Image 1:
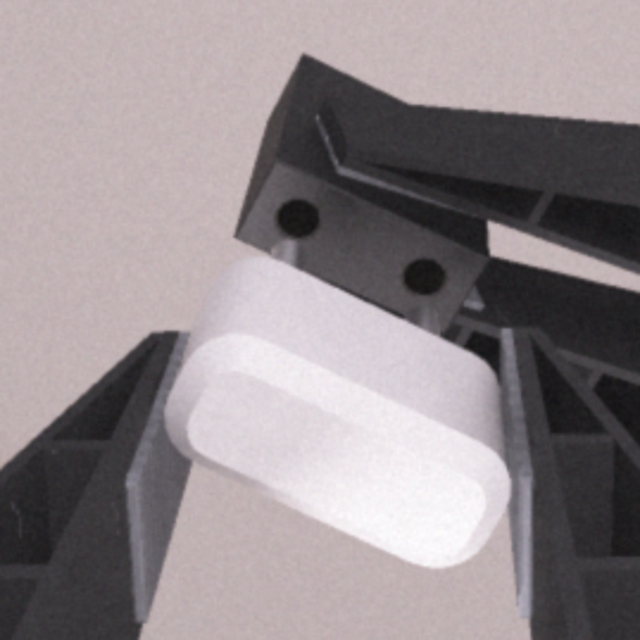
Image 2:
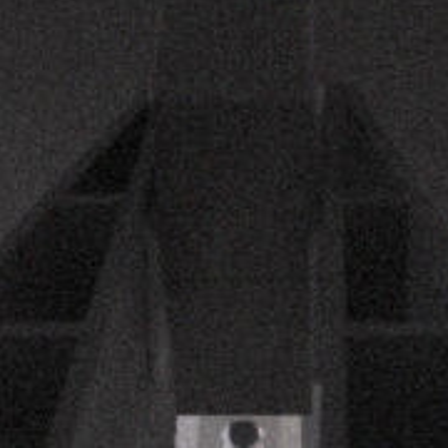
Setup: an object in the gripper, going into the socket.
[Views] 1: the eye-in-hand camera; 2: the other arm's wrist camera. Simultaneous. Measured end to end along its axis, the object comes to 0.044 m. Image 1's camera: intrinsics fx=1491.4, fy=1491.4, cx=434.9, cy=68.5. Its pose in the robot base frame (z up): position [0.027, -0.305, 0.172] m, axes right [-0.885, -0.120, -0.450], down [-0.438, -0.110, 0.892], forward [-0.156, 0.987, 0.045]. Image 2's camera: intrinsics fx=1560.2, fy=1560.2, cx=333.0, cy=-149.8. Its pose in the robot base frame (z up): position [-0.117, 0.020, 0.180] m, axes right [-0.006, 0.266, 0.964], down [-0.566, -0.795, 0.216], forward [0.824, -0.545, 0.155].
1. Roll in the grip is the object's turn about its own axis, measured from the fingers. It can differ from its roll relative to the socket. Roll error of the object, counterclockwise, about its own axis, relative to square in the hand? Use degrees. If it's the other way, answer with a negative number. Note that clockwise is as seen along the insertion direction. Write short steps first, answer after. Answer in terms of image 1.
Across its tip, its midline runs from (273, 247) to (436, 326)
Square in the fingers, that would run from (264, 287) to (447, 285)
So it's rolled about 28° clockwise
=> -28
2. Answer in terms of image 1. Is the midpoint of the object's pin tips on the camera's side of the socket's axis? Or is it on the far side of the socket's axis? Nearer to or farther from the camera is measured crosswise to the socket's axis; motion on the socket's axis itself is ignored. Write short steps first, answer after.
Image 1: tip at (355, 286), socket at (361, 249)
Image 2: tip at (246, 357), socket at (251, 286)
Let g be the gap along the axis, d the offset away from image 1's camera, and s the offset to the right in image 1
s ≈ -0.2 mm
In image 1 it looks 4.7 mm out along the axis: 0.46 g + 0.89 d = 4.7
In image 2 it looks 7.5 mm out along the axis: 0.64 g + 0.33 d + 0.69 s = 7.5
Solving: g = 12.6 mm, d = -1.2 mm
=> camera's side
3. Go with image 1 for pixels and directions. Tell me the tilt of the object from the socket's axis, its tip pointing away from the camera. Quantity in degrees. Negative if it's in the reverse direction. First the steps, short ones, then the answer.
If it were straight, the object would be seen about 29° from end-on
It's seen about 23° from end-on
Its back end leans 29 - 23 = 6° towards the camera, so its tip points away from the camera
=> 6
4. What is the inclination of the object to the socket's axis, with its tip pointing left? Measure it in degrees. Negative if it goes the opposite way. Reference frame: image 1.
0
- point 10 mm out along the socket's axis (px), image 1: (357, 285)
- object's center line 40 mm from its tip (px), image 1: (339, 445)
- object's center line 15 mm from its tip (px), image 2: (240, 436)
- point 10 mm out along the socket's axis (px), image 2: (254, 347)
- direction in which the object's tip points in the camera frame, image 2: [0.09, -0.81, -0.59]
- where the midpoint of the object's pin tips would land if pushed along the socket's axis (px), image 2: (243, 282)
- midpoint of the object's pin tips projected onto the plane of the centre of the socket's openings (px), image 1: (360, 242)
